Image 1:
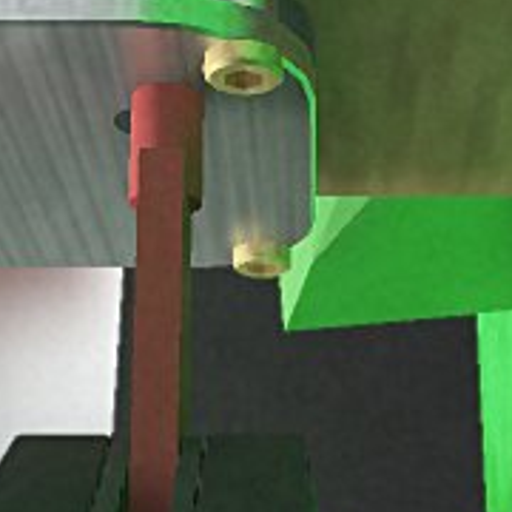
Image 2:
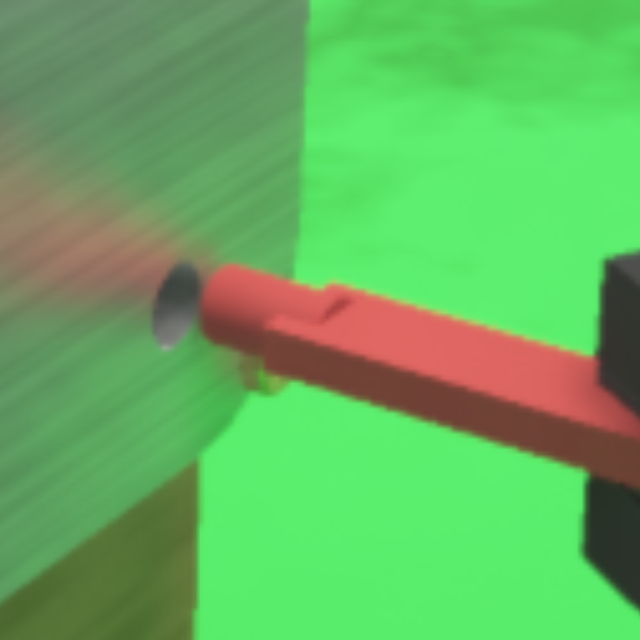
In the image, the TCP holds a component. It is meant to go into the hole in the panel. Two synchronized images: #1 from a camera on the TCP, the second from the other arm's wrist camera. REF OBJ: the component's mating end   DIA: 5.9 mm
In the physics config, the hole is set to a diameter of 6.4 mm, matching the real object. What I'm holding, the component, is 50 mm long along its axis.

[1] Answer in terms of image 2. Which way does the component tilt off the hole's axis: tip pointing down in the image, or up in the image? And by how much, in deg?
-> up, 1 degree

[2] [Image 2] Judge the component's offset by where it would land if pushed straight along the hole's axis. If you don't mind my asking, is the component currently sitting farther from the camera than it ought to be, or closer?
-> farther

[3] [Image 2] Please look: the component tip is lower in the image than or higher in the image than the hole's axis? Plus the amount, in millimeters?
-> higher, 1 mm

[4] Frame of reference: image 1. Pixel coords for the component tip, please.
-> [168, 96]

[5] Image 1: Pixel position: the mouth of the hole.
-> [151, 122]

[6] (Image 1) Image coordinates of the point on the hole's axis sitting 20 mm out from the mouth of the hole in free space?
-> [143, 350]

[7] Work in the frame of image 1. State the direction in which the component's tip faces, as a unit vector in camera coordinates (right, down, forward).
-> [0.00, -0.97, 0.24]

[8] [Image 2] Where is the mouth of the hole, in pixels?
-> [176, 305]

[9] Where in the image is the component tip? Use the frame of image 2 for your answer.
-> [220, 303]

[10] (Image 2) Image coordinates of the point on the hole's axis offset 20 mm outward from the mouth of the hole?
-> [437, 379]

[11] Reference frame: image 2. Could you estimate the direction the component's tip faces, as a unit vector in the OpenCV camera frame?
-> [-0.75, -0.23, 0.62]

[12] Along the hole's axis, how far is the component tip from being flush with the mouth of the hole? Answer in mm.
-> 0 mm

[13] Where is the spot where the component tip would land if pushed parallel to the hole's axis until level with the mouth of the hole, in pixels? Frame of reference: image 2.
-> [217, 302]

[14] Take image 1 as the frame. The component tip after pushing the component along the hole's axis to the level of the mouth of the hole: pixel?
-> [168, 93]

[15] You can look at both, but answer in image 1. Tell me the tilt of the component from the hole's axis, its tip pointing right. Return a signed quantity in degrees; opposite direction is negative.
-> 0
